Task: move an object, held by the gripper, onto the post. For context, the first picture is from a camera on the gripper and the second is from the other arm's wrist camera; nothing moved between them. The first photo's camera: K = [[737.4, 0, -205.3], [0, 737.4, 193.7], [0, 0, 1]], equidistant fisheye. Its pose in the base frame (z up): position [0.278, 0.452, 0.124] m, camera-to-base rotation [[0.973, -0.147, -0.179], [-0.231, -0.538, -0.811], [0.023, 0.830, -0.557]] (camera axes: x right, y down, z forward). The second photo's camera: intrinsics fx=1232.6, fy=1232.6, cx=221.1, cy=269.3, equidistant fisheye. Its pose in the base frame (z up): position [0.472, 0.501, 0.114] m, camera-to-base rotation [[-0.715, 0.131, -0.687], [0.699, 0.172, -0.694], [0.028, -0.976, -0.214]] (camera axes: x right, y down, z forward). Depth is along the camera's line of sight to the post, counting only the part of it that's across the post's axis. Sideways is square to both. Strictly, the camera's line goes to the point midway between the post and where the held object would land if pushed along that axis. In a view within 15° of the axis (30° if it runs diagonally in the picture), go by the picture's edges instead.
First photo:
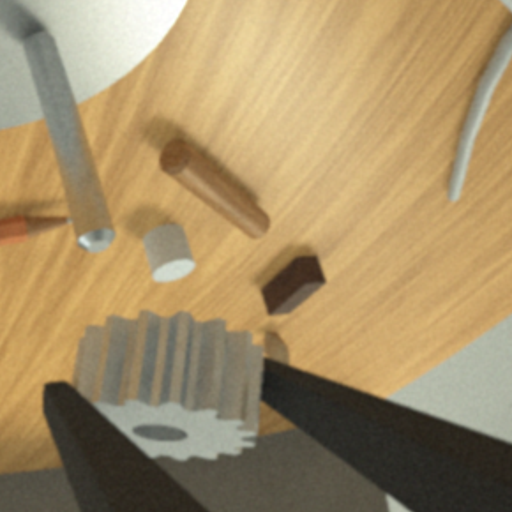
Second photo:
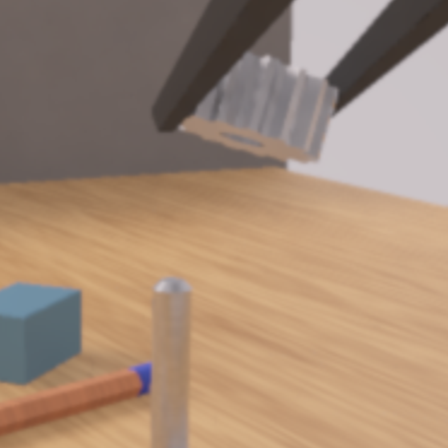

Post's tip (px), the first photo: x=98, y=246
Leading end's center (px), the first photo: x=171, y=351
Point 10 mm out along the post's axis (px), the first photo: x=109, y=292
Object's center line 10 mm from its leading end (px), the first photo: x=162, y=413
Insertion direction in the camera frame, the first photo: [-0.02, -0.83, 0.56]
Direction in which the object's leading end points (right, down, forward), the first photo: [0.32, -0.83, 0.46]
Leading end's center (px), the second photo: x=241, y=139
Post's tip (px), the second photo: x=172, y=279
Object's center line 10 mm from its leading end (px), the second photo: x=256, y=87
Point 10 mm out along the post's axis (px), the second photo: x=173, y=230
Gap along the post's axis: 30.4 mm
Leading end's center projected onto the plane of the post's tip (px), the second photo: x=236, y=301
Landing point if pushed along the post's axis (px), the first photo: x=125, y=186
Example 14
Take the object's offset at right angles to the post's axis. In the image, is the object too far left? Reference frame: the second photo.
No
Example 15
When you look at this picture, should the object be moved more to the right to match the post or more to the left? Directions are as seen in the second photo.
left
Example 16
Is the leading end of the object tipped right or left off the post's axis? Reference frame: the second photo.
Left
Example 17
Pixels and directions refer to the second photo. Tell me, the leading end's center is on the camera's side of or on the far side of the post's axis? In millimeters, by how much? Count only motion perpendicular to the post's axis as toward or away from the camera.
Camera's side, 16.6 mm
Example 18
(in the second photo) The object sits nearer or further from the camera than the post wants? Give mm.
Nearer, 16.6 mm.
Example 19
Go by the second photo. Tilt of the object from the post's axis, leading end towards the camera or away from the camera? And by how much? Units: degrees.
Towards, 14 degrees
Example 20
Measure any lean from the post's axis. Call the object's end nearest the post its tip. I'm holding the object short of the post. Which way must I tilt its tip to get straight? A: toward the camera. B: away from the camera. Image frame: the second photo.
B
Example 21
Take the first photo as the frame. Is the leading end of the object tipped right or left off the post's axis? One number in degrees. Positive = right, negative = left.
20
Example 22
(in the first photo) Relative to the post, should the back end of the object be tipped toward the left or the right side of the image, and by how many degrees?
Toward the right side, 20 degrees
